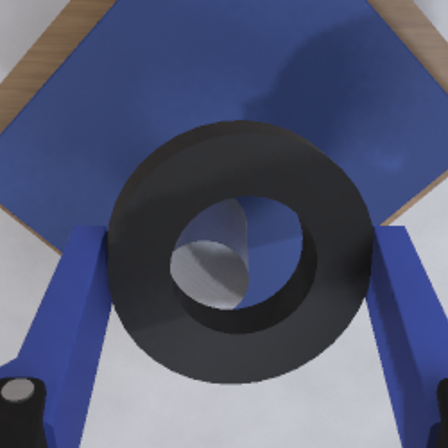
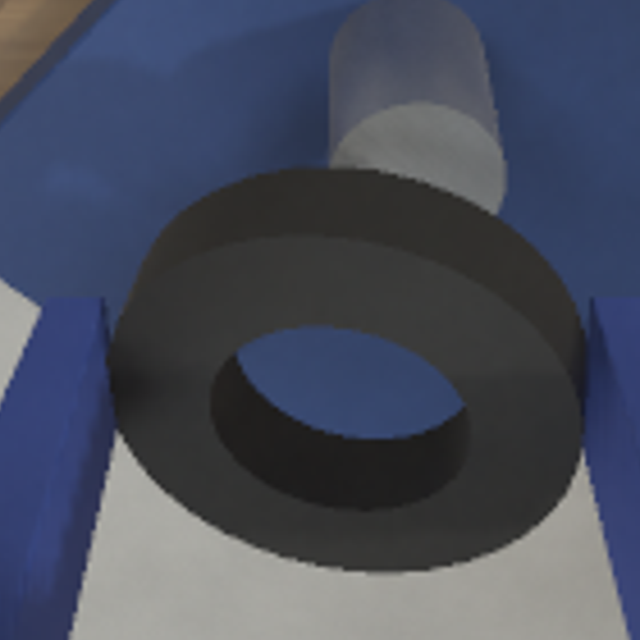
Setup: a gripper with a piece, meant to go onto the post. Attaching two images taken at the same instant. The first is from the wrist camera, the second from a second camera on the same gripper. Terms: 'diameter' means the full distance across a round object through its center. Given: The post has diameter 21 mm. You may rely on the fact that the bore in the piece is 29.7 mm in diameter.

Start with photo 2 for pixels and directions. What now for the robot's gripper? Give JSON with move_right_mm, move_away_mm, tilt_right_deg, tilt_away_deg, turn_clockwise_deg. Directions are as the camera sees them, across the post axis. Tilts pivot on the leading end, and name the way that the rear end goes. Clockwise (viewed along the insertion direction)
{"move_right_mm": 8.1, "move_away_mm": -14.9, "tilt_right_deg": 10, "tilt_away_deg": -5, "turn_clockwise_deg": 0}
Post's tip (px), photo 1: (204, 280)
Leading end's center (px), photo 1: (234, 246)
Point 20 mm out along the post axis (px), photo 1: (201, 326)
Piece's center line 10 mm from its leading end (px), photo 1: (243, 264)
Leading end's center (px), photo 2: (355, 352)
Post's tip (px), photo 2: (416, 184)
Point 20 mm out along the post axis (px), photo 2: (424, 282)
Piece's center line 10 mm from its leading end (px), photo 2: (341, 413)
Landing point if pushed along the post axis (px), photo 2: (354, 291)
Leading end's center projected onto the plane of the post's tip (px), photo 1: (234, 221)
